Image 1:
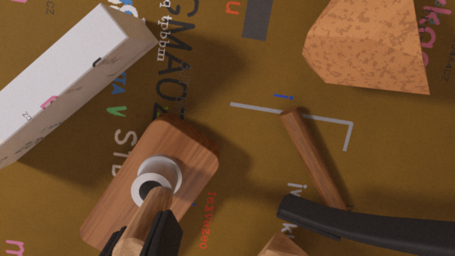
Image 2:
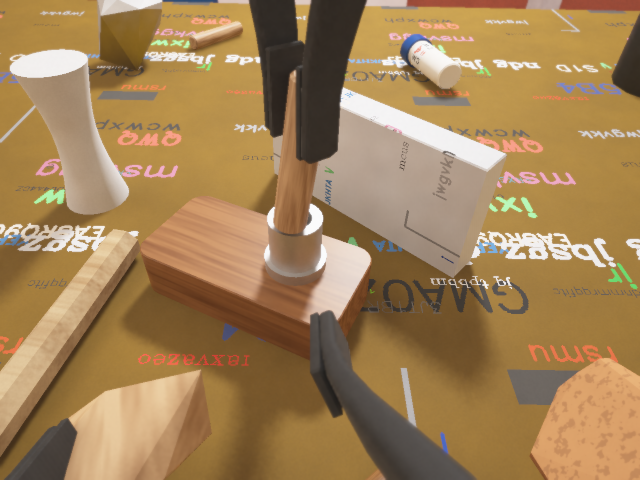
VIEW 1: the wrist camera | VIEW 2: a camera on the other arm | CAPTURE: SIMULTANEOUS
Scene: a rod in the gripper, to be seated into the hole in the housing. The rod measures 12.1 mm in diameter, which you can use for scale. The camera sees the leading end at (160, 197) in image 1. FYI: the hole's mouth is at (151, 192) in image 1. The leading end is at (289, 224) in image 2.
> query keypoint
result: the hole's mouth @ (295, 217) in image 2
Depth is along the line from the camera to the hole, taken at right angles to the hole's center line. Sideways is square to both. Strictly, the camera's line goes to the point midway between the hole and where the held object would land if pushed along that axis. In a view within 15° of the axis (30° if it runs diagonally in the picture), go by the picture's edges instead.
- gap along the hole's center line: 0.8 mm
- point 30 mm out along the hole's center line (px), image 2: (294, 146)
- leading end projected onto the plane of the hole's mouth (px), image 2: (289, 225)
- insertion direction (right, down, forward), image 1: [-0.01, -0.23, 0.97]
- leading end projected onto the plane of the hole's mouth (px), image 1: (160, 197)
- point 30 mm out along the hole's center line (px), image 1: (134, 225)

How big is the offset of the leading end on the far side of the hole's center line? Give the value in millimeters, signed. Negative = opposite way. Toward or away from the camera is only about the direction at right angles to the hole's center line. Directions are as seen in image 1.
+0.3

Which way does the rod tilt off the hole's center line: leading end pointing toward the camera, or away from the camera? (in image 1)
away

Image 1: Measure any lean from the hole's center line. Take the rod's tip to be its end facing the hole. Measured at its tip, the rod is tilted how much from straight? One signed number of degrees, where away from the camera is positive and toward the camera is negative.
+7°

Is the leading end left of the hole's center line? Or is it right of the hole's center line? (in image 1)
right

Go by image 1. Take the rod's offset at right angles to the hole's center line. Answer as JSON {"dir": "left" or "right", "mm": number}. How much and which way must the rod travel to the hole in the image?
{"dir": "left", "mm": 4.9}
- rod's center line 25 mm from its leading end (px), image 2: (298, 166)
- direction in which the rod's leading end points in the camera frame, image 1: [-0.05, -0.11, 0.99]

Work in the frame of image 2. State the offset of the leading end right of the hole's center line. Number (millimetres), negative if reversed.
-2.0

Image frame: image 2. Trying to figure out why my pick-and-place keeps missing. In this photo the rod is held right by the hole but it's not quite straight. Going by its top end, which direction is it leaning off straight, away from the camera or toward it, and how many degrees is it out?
Toward the camera, 2°

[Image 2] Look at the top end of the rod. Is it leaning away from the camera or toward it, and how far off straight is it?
Toward the camera, 2 degrees
